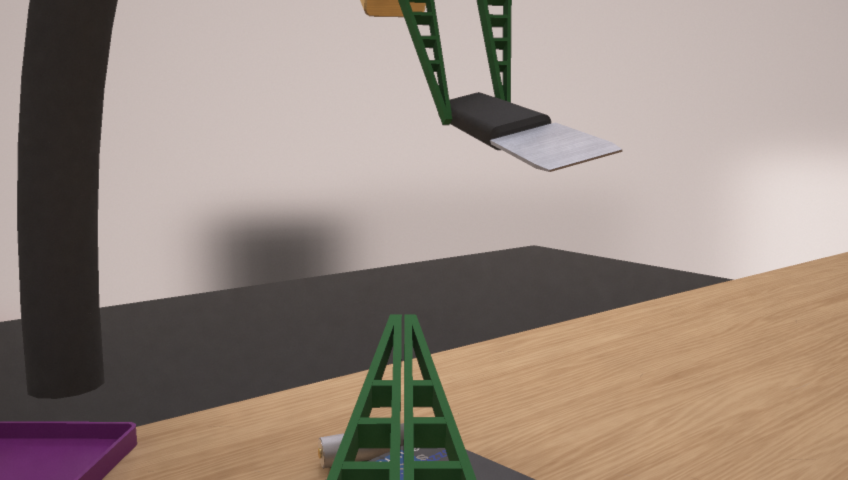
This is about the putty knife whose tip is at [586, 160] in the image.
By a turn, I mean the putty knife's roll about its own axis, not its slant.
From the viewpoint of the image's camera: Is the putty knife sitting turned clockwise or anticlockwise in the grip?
anticlockwise

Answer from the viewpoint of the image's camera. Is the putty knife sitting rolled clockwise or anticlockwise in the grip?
anticlockwise
